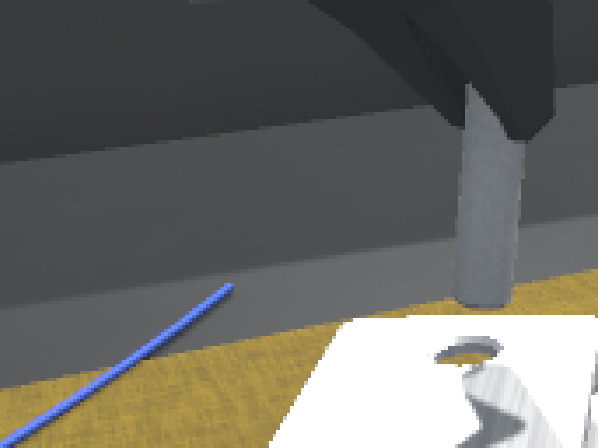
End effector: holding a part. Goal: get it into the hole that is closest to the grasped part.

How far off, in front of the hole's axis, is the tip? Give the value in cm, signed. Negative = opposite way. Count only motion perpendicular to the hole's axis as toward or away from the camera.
0.22
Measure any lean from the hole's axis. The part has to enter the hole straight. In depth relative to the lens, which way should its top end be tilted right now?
Toward the lens
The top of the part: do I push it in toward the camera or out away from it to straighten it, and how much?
In toward the camera, 7.1 degrees
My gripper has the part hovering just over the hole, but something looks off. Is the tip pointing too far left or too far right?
Too far left.
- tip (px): [480, 304]
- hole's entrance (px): [465, 350]
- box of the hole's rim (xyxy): [433, 337, 497, 363]
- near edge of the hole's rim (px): [466, 363]
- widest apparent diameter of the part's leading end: 48 px
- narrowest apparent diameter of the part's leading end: 12 px
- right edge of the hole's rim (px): [497, 347]
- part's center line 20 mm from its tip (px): [489, 193]
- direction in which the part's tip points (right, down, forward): [-0.08, 0.98, 0.17]
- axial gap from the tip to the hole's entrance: 0.96 cm
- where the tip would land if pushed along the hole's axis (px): [485, 353]
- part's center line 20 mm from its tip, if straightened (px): [471, 197]
